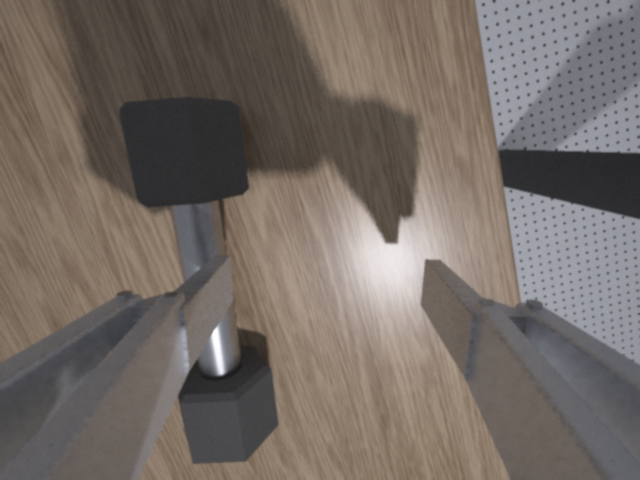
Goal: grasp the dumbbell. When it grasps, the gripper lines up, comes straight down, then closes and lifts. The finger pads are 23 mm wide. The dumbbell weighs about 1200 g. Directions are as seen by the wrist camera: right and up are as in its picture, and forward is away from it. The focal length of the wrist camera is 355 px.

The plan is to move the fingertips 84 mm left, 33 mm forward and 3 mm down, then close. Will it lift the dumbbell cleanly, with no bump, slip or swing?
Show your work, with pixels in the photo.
Open fingertips: [98, 278] and [257, 281]
Their height above the table: 20 mm
Way in: clear.
The fingers overlap it by 18 mm from their tips.
Width at the pads: 23 mm
Once gripped, the pads press on it head-on.
Weight: about 1200 g
Center of mass: [208, 288], 2 mm horizontally from the middle of where it's gripped
The pads can hold that.
Answer: Yes
